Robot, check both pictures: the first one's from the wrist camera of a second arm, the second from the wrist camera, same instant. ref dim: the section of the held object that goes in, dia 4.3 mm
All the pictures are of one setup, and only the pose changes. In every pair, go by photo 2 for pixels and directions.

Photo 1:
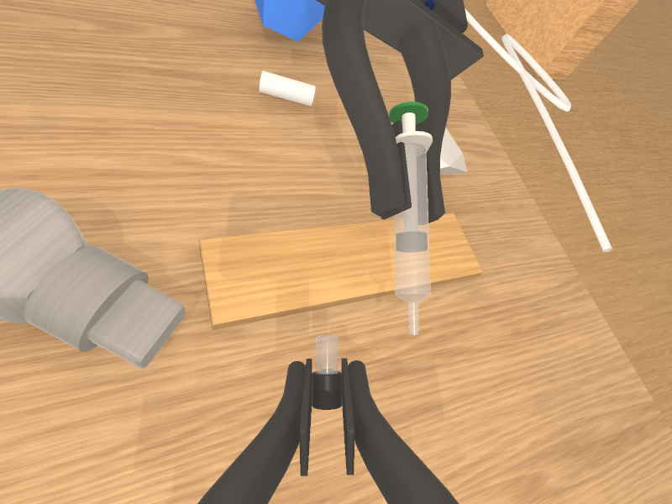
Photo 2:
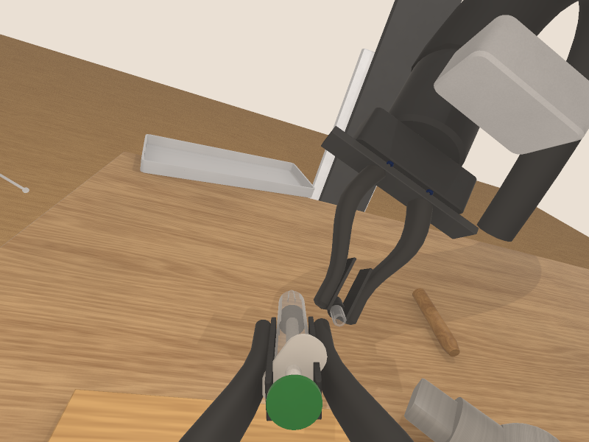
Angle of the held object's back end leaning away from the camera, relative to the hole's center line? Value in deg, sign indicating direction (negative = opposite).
-1.3
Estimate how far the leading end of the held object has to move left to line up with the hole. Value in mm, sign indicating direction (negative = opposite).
-23.6
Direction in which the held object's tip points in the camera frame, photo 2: [-0.02, -0.12, 0.99]

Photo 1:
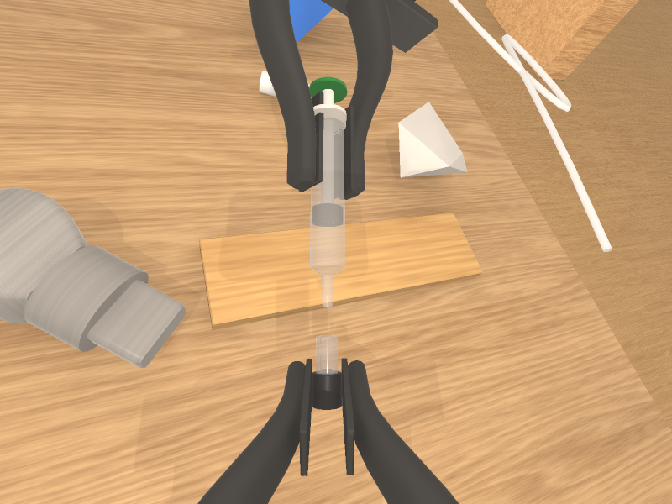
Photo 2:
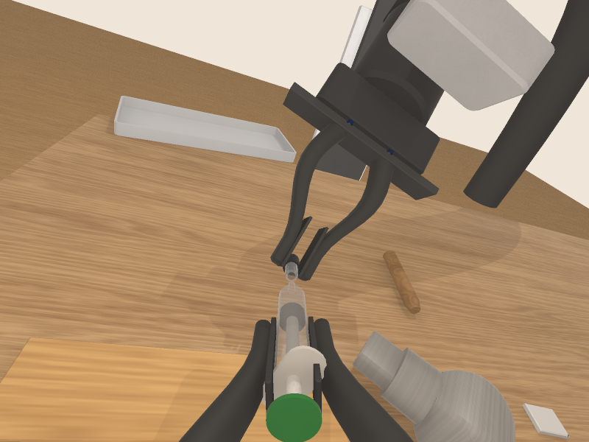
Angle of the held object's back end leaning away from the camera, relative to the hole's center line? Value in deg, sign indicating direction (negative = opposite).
0.0
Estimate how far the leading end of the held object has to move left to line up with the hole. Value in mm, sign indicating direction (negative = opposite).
0.0
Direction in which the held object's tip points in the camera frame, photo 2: [-0.02, -0.24, 0.97]

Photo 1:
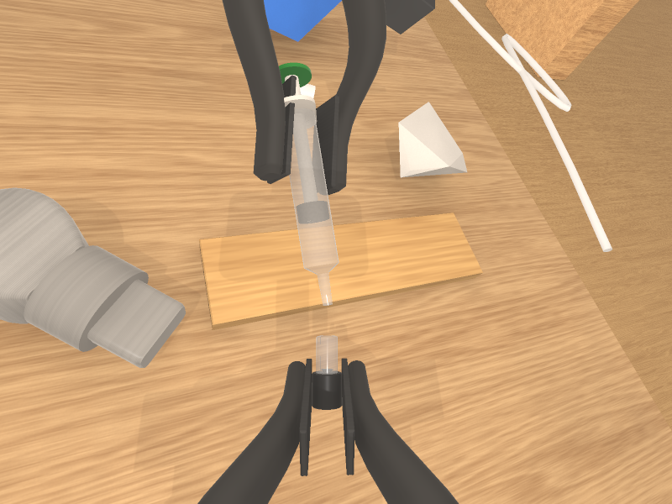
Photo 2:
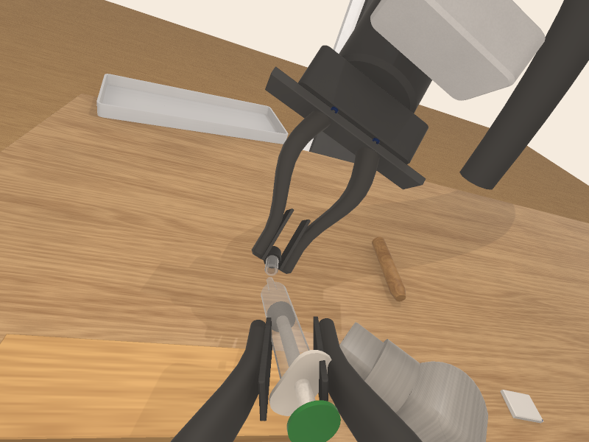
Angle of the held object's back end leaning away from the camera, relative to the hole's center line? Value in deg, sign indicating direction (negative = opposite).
-1.7
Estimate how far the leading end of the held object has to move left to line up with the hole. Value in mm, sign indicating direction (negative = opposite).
-0.3
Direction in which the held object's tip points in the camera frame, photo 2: [-0.22, -0.30, 0.93]

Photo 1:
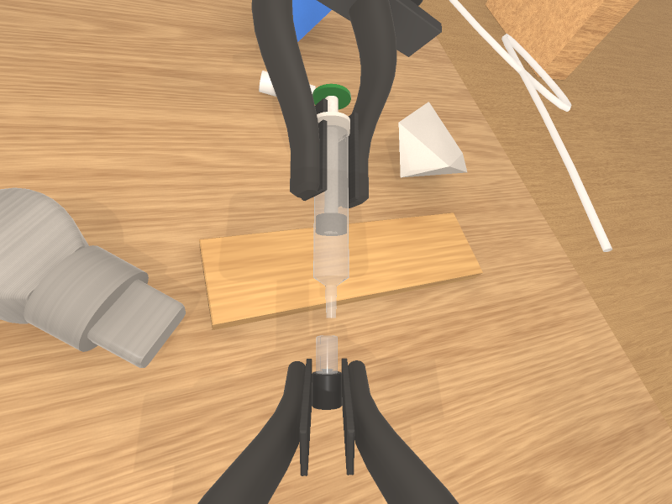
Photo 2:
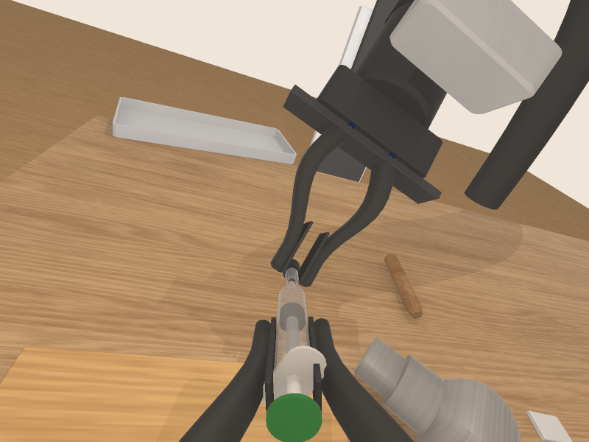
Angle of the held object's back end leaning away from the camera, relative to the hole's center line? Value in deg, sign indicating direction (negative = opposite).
0.0
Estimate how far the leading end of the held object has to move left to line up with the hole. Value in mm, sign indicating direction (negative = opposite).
-0.2
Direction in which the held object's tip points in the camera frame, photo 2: [-0.02, -0.24, 0.97]

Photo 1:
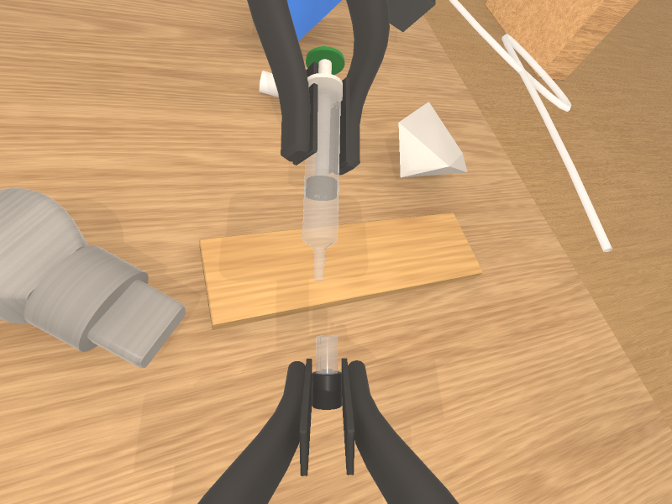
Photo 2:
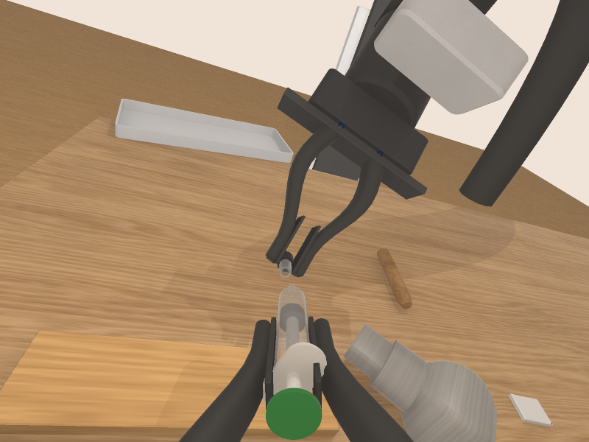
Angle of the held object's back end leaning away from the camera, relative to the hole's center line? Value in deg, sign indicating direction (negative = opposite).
-2.1
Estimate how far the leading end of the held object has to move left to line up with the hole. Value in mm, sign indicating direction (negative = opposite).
3.9
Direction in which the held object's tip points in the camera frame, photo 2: [-0.01, -0.21, 0.98]
